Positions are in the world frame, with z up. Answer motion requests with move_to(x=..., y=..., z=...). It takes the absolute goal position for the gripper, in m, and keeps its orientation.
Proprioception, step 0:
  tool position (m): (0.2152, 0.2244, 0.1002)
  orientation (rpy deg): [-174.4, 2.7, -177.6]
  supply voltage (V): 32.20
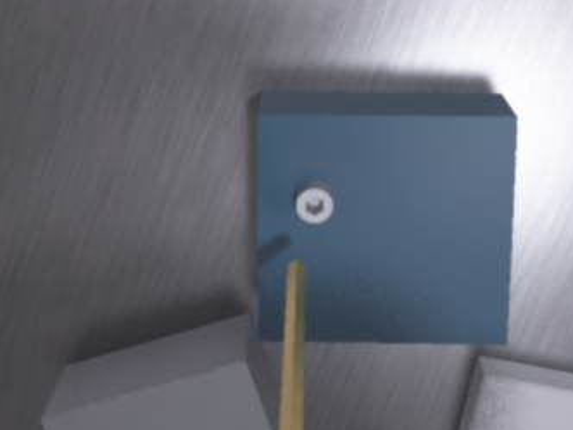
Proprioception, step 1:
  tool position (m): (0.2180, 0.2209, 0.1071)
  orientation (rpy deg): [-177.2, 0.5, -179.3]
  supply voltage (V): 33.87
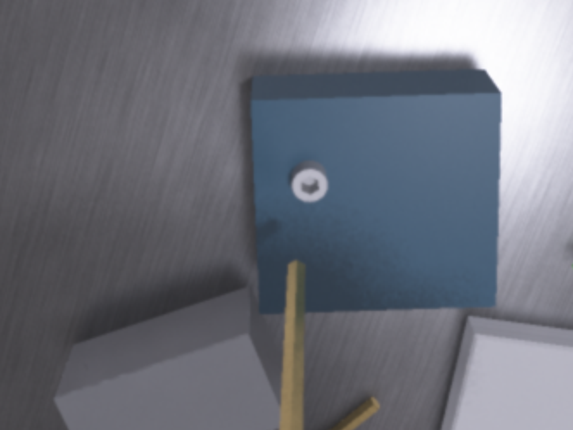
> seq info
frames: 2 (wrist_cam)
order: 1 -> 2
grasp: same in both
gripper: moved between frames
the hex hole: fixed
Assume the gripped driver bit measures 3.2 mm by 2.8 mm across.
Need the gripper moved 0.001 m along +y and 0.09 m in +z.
move_to(x=0.2180, y=0.2219, z=0.1971)
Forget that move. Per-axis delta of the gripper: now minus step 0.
(0.0028, -0.0035, 0.0069)
